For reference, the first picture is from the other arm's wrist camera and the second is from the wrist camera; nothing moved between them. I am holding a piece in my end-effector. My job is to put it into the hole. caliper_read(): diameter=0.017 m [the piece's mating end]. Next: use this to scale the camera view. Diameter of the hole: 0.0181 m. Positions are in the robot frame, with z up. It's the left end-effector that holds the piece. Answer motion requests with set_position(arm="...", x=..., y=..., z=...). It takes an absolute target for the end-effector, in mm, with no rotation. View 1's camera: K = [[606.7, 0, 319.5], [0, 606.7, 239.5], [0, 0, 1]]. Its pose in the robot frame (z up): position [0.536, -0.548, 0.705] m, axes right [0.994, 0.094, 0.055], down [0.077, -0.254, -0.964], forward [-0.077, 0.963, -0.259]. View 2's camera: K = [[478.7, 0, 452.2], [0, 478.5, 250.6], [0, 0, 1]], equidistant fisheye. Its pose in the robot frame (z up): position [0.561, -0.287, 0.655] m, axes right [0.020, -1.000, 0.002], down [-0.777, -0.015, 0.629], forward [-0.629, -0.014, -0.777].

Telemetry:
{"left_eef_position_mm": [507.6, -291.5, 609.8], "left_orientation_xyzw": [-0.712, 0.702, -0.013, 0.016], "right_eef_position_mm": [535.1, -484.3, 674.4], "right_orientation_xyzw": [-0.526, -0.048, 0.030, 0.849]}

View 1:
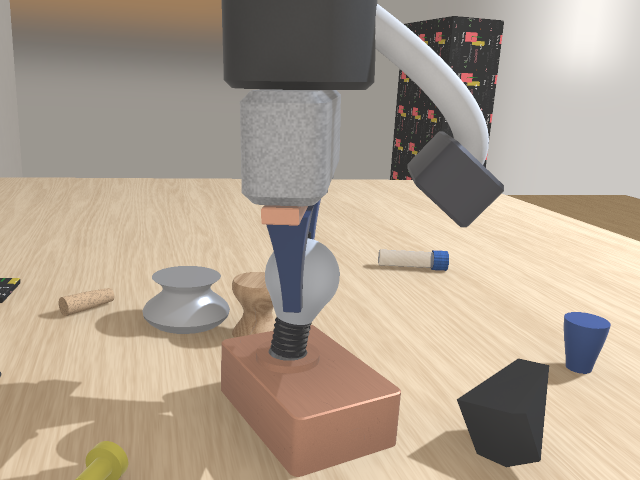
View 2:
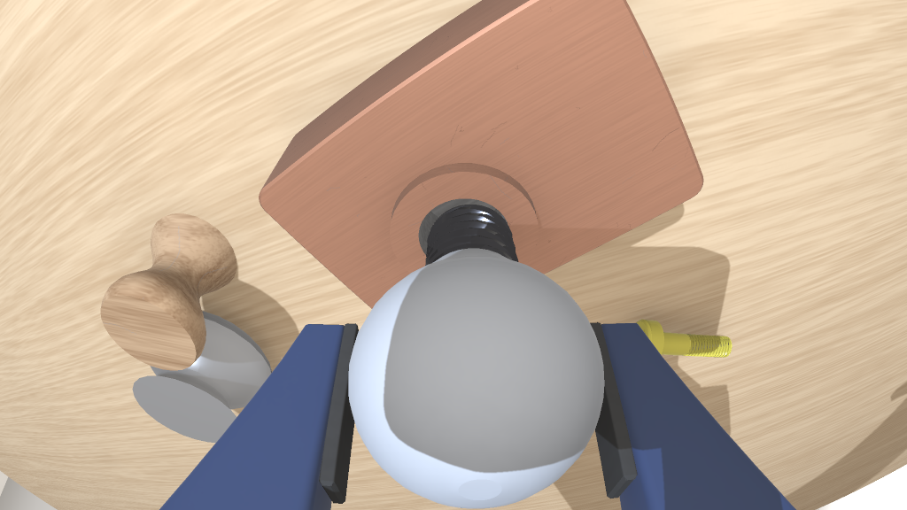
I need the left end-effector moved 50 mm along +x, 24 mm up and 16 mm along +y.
set_position(arm="left", x=557.6, y=-275.5, z=633.8)
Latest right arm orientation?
[-0.526, -0.048, 0.030, 0.849]
